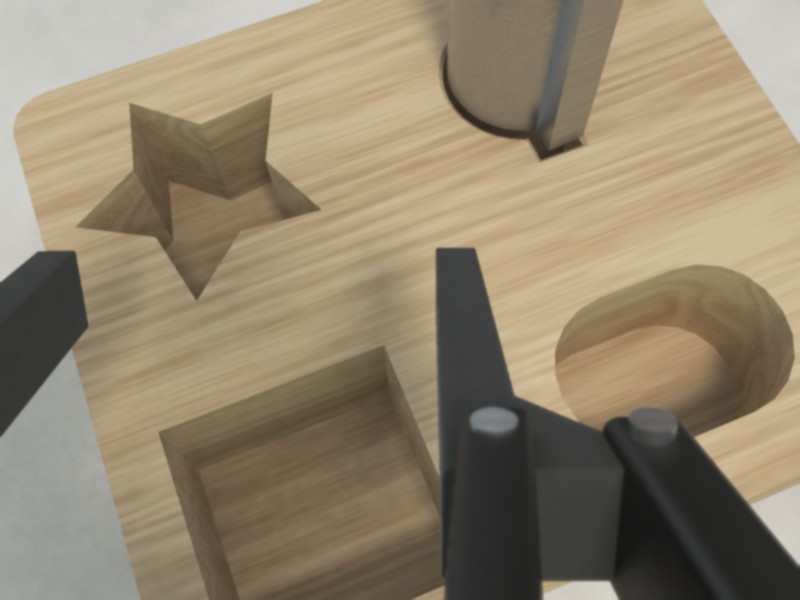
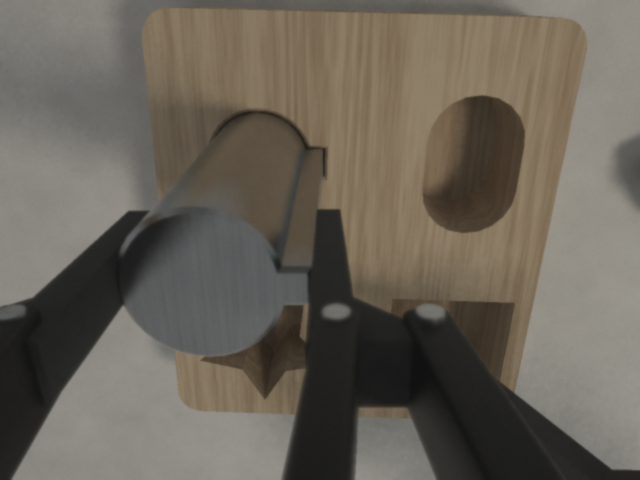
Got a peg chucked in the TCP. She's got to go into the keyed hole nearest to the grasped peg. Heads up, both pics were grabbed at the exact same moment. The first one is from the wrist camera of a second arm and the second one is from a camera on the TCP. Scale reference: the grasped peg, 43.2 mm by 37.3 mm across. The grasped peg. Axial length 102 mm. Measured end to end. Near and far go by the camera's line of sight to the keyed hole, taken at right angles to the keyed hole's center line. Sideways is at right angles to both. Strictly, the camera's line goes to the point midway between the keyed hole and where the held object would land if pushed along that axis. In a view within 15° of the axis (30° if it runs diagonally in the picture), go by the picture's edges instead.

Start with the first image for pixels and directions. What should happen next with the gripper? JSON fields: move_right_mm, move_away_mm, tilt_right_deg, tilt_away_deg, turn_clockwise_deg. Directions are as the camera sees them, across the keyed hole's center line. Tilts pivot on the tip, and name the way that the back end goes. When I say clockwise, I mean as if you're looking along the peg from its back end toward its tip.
{"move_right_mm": -0.2, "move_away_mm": 0.0, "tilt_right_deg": 0, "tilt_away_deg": 0, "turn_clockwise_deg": 2}
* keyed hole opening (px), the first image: (518, 71)
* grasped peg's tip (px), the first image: (519, 71)
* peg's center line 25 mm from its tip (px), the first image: (530, 4)
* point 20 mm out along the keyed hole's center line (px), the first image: (527, 19)
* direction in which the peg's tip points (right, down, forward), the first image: [0.02, 0.39, 0.92]
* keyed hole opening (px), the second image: (259, 161)
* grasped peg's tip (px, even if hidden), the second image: (259, 161)
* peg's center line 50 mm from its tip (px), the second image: (238, 205)
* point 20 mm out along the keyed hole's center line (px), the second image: (252, 176)
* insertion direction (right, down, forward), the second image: [0.03, -0.40, 0.91]
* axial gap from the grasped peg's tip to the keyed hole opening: 0.1 mm
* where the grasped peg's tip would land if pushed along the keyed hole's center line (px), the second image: (259, 161)
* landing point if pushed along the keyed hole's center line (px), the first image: (519, 71)
